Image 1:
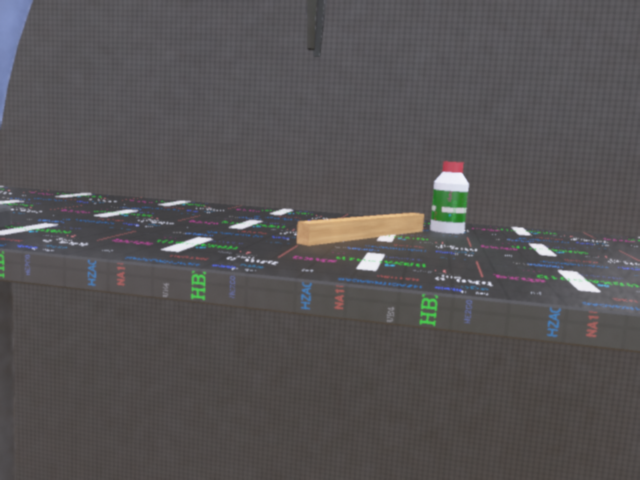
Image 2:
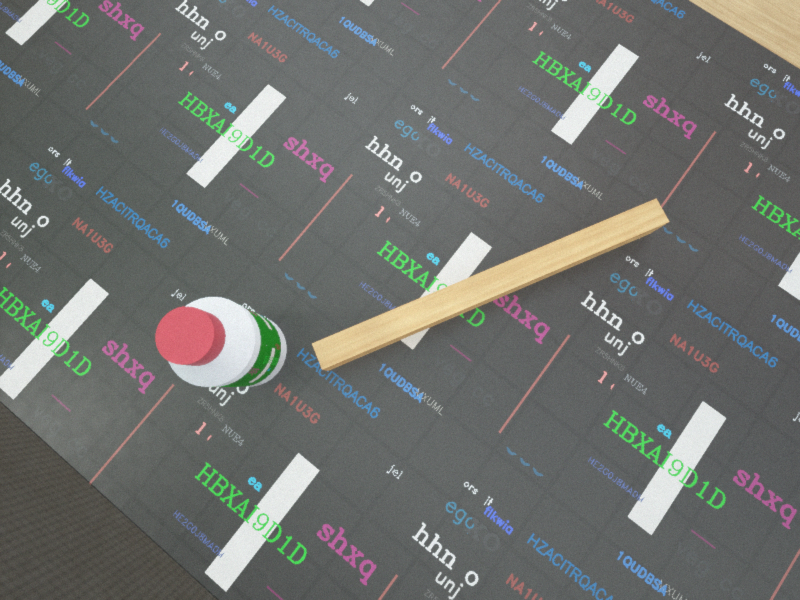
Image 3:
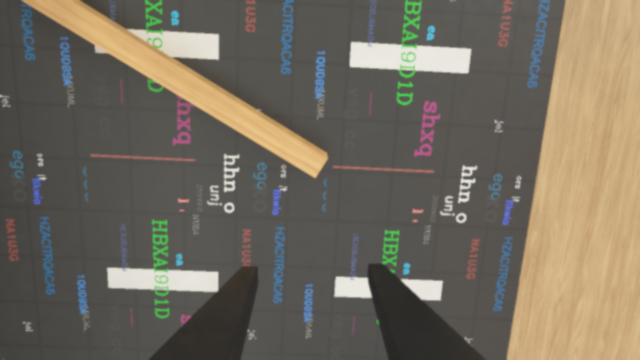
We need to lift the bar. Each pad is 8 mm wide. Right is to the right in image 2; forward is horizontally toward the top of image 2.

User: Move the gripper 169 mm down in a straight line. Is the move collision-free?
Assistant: Yes.
